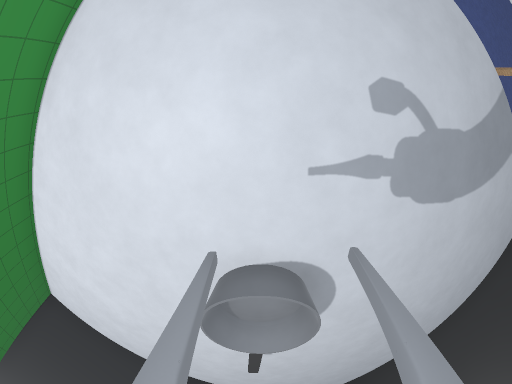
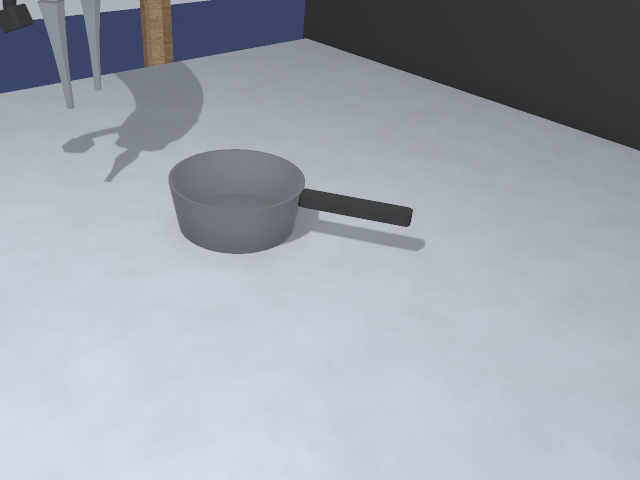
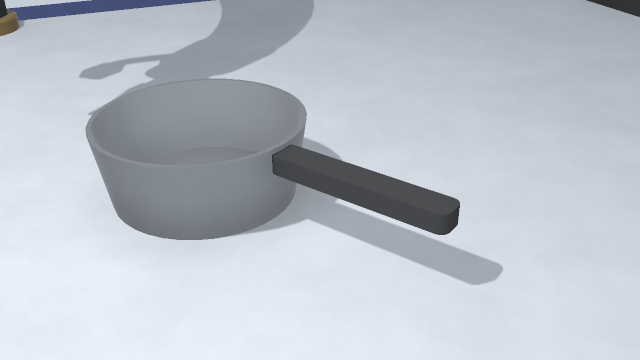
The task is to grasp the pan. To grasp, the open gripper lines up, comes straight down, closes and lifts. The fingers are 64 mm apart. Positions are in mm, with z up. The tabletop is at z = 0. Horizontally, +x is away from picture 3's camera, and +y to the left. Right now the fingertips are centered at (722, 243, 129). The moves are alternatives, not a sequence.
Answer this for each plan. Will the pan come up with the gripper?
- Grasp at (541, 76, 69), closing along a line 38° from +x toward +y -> No.
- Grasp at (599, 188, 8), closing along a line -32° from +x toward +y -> No.
